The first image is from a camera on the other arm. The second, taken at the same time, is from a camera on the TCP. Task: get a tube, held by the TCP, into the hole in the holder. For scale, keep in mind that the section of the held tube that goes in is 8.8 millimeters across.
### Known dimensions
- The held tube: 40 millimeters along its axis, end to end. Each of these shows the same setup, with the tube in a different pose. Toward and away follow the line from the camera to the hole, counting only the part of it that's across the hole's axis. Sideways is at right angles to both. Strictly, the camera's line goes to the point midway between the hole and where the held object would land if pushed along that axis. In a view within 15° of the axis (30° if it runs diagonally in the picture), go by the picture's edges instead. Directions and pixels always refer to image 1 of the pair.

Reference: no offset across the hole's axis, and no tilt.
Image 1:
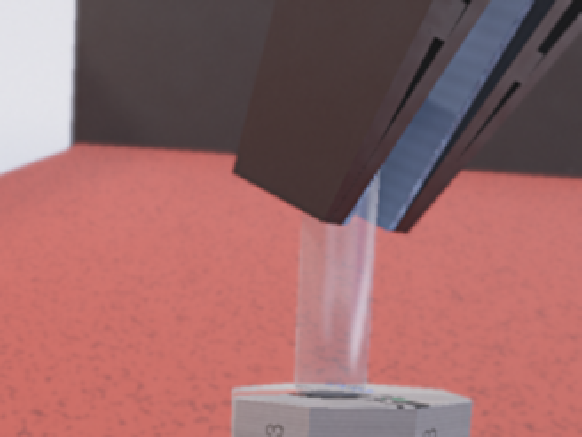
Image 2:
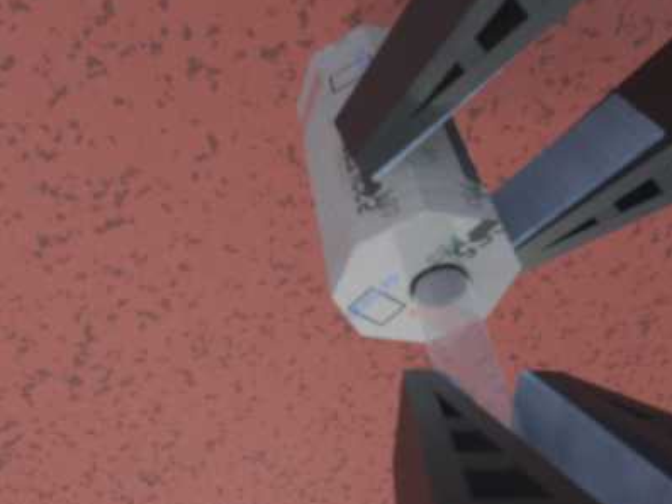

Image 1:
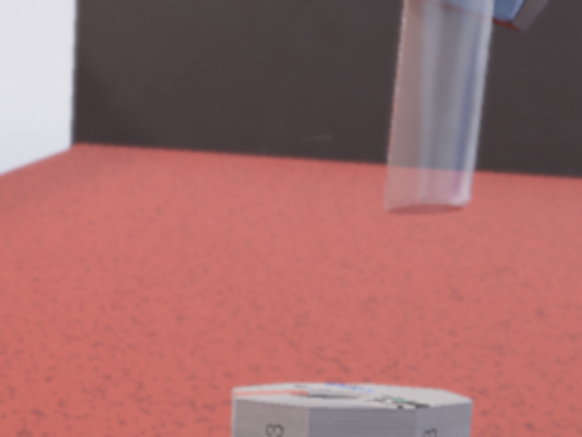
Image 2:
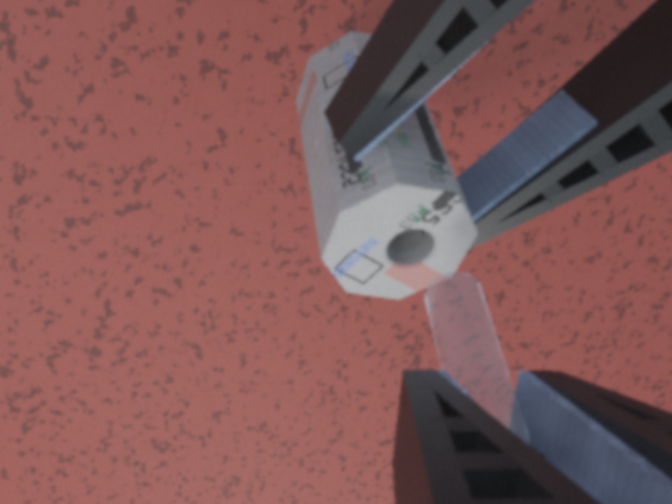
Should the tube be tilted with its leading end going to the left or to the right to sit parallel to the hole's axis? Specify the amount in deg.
2° right
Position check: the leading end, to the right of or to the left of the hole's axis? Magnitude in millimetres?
9.5 mm right
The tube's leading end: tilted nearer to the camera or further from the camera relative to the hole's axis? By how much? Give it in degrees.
2° nearer

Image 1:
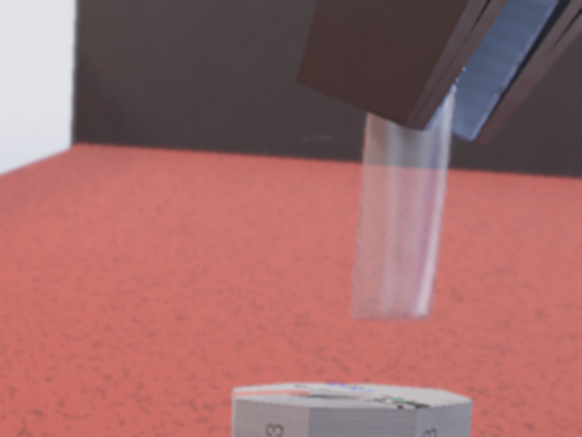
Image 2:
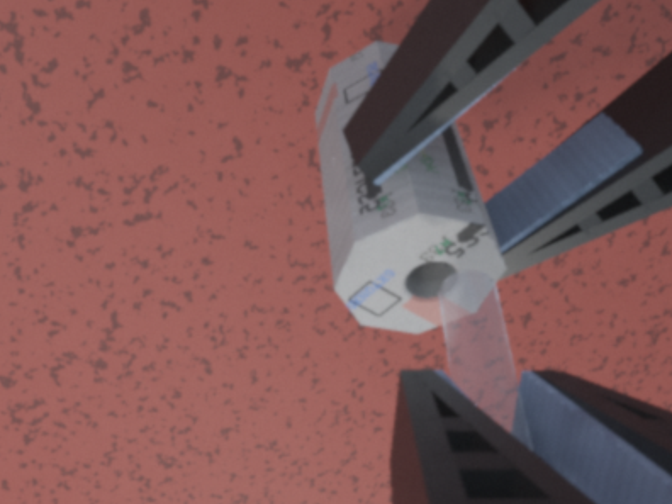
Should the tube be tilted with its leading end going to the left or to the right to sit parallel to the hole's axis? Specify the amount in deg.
2° right
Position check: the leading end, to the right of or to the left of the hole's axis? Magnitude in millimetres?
6.4 mm right
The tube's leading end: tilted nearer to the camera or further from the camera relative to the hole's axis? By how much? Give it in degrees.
4° nearer

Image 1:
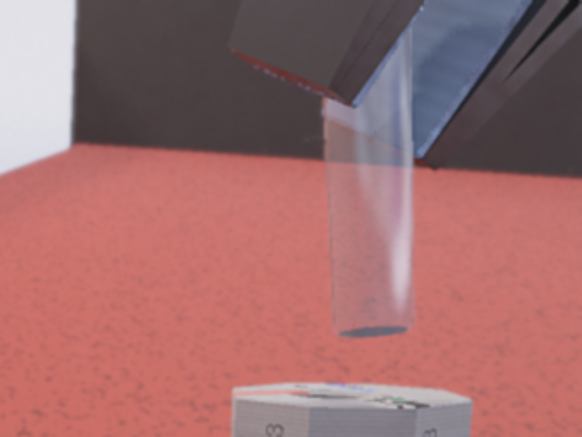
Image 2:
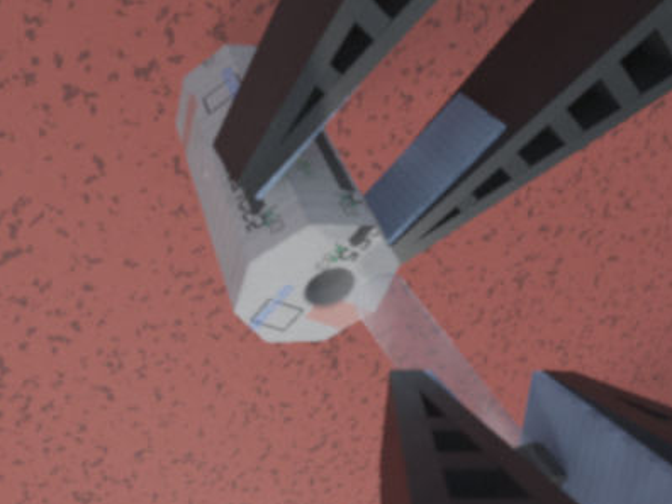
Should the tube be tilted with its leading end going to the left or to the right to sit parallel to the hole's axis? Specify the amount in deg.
5° left
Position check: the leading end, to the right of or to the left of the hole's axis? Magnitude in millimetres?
4.6 mm right
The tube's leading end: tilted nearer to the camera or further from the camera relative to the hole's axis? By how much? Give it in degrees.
8° further

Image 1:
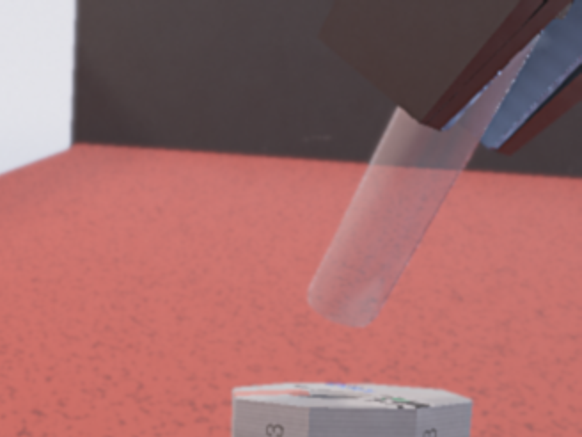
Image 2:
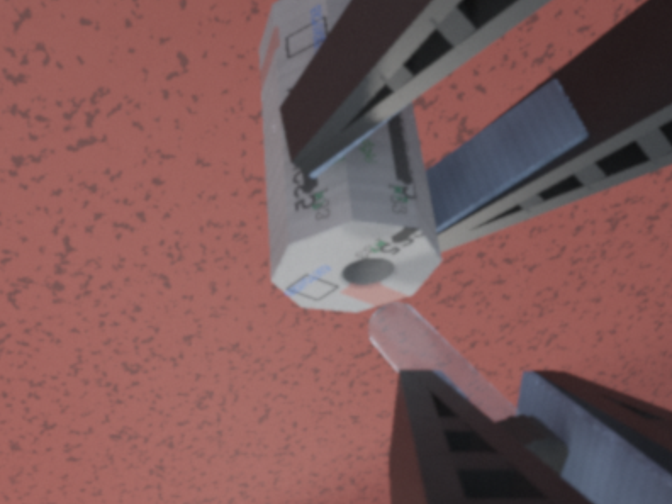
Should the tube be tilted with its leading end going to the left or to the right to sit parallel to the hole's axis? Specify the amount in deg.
22° right
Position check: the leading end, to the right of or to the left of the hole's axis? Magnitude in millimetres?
0.6 mm right
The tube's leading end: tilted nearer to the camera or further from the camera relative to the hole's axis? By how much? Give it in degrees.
27° further
